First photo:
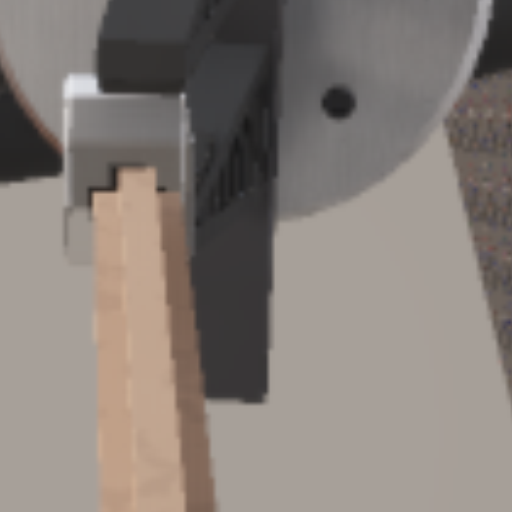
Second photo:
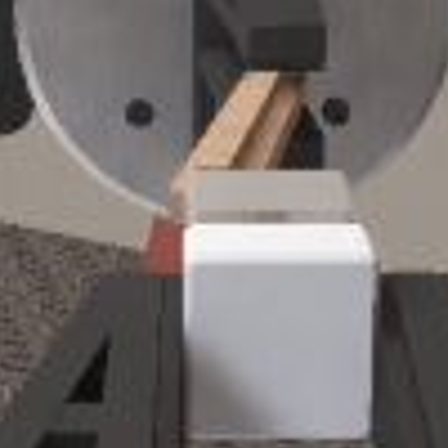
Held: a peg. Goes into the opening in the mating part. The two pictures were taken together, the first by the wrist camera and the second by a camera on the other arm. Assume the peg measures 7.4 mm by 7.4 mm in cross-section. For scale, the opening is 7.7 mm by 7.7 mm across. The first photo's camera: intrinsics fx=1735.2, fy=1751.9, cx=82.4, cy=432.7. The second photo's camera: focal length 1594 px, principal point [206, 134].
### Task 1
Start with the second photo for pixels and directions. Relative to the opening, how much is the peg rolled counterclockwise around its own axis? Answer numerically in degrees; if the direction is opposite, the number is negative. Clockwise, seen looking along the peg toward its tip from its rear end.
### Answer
0.0

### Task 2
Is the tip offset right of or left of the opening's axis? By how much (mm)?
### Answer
left, 4 mm

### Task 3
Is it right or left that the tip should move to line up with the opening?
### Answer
right

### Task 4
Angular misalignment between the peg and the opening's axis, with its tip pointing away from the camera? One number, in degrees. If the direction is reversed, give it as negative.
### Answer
-1.0

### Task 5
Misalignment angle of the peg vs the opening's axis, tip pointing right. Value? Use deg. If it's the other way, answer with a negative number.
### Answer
-7.4

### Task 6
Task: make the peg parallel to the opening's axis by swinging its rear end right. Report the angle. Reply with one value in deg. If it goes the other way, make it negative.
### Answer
-7.4

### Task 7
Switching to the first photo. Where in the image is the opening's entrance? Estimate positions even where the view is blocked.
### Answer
[127, 204]

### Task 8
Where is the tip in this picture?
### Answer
[136, 208]

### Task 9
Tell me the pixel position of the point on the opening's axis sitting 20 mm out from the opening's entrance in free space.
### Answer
[132, 281]

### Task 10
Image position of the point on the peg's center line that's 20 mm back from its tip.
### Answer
[144, 326]

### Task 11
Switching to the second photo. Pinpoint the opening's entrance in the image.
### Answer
[266, 245]

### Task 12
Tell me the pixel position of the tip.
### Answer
[211, 207]

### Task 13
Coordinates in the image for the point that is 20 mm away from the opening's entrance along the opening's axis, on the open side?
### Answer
[258, 184]

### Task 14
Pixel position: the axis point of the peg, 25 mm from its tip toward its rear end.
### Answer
[242, 147]

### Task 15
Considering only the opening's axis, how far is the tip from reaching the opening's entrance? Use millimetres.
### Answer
14 mm

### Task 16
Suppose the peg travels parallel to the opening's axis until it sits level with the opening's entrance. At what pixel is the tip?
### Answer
[211, 251]

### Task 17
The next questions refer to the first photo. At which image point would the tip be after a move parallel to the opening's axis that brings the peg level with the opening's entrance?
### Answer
[133, 160]
